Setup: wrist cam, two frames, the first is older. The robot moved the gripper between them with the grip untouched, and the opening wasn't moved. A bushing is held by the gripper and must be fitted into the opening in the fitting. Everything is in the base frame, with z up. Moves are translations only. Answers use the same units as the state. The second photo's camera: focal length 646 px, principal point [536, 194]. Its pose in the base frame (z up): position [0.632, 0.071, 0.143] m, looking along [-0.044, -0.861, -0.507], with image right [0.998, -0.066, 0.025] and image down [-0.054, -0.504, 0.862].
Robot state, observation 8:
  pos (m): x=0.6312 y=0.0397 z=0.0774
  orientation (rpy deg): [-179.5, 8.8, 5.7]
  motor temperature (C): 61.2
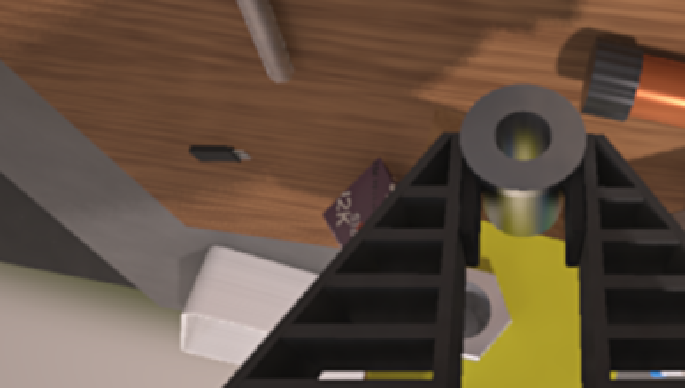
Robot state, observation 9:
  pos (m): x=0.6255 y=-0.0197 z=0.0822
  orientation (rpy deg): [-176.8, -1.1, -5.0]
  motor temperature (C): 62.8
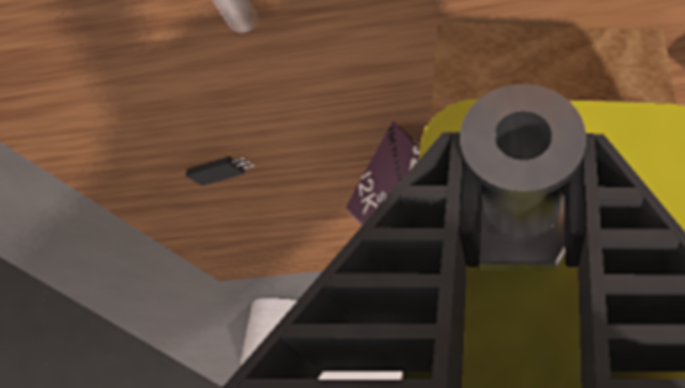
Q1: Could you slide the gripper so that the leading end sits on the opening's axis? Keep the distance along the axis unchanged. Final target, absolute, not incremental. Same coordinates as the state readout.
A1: x=0.6248 y=-0.0196 z=0.0815
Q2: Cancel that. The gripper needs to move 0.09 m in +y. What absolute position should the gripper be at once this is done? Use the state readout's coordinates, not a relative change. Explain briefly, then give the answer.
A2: Now at x=0.6255 y=-0.0197 z=0.0822
Move by x=0.0000 y=0.0900 z=0.0000
x: 0.6255 + 0.0000 = 0.6255
y: -0.0197 + 0.0900 = 0.0703
z: 0.0822 + 0.0000 = 0.0822
Final answer: x=0.6255 y=0.0703 z=0.0822
